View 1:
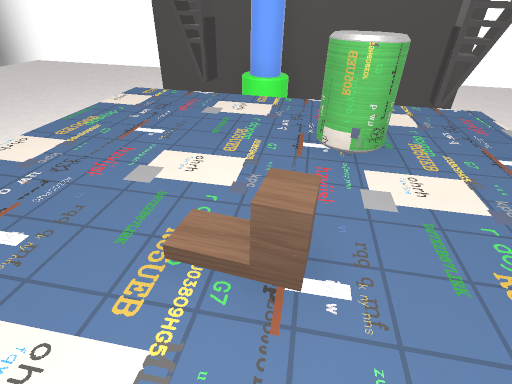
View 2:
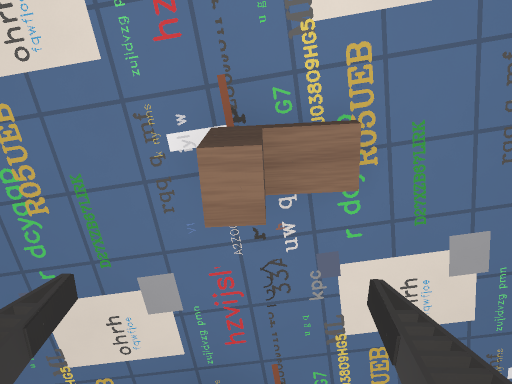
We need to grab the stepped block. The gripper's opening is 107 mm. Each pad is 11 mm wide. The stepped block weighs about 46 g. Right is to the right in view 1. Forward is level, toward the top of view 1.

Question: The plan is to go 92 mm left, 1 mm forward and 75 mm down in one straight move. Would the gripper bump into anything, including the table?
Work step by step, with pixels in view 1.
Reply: Path of the gripper's tip: (310, 89) to (148, 210)
Height above the table: 94 mm to 18 mm
After 69 mm, a finger hits the stepped block at (298, 189).
Answer: Yes.
